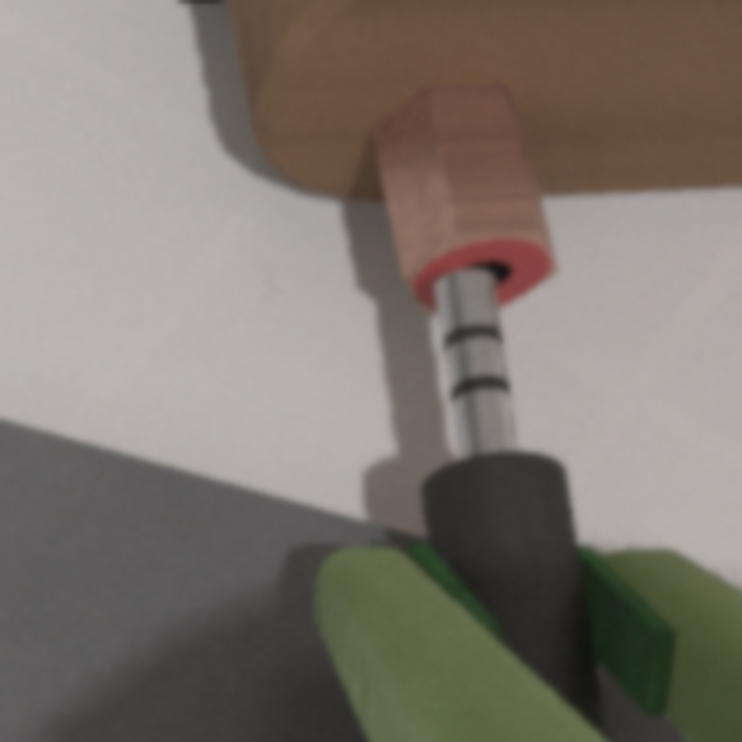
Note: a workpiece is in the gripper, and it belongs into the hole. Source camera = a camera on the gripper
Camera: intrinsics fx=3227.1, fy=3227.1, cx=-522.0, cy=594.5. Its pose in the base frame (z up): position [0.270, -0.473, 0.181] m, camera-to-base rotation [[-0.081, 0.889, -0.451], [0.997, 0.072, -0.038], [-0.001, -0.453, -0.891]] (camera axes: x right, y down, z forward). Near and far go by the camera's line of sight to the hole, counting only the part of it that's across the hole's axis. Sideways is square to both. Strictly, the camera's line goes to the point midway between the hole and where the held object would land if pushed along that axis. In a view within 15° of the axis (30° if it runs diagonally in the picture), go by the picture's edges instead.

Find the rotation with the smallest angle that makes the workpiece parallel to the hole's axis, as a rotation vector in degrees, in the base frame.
[0, -3, 3]
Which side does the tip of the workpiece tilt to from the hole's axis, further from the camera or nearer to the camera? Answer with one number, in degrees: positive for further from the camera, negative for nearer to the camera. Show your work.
Tip at (463, 277)
20 mm back along its center line: (506, 573)
If it were straight, that would be at (529, 566)
The difference has a component of 3.1 px further from the camera
At about 7.19 px/mm, that's 3.1 / 7.19 = 0.4 mm
Its tail end leans asin(0.4 / 20) = 1° that way, so its tip points nearer to the camera
So: -1
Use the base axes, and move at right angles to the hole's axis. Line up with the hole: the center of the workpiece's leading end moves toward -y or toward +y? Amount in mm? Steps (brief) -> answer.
Move to the right ≈ 1.1 mm, along [-0.13, 0.92, 0.37]
Move further from the camera ≈ 3.7 mm, along [-0.05, 0.37, -0.93]
y: 1.1 × 0.92 + 3.7 × 0.37 = 2.4 mm
So: 2.4 mm +y
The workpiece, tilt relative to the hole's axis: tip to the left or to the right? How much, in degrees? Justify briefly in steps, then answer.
Tip at (463, 277)
20 mm back along its center line: (506, 573)
If it were straight, that would be at (529, 566)
The difference has a component of 24.3 px to the left
At about 17.91 px/mm, that's 24.3 / 17.91 = 1.4 mm
Its tail end leans asin(1.4 / 20) = 4° that way, so its tip points to the right
So: 4 degrees right
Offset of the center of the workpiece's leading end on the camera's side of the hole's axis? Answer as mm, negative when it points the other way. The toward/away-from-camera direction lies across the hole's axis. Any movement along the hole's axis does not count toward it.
3.7
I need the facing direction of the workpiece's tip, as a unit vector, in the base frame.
[-1.00, -0.08, 0.05]
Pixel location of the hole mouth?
(481, 276)
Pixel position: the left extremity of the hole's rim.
(450, 283)
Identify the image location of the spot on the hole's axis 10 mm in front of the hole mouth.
(513, 414)
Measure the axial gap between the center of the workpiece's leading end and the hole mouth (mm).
1.9
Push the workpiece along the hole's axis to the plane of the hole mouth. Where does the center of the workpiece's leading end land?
(457, 251)
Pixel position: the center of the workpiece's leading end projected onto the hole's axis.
(487, 301)
